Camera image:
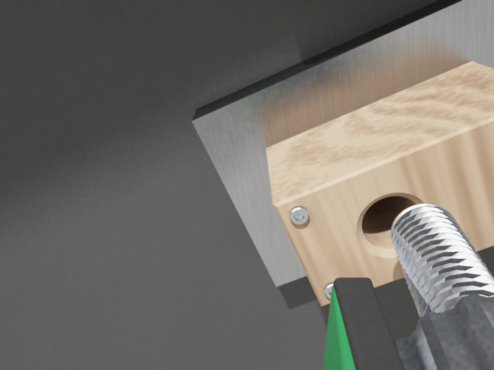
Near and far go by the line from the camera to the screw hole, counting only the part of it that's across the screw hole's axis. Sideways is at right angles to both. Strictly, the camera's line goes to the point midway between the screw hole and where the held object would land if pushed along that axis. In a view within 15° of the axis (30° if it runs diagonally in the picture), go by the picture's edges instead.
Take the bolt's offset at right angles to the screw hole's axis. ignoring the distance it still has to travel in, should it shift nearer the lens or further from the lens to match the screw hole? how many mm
further from the lens, 4.8 mm

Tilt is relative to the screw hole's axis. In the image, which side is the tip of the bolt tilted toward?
Right

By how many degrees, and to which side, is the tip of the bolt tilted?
5° to the right

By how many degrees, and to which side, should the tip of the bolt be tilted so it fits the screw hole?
5° to the left

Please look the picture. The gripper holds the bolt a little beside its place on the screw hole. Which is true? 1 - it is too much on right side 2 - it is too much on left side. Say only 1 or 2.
1

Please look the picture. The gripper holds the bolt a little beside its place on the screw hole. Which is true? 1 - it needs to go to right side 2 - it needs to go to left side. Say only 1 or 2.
2

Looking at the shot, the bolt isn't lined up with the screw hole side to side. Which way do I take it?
Left
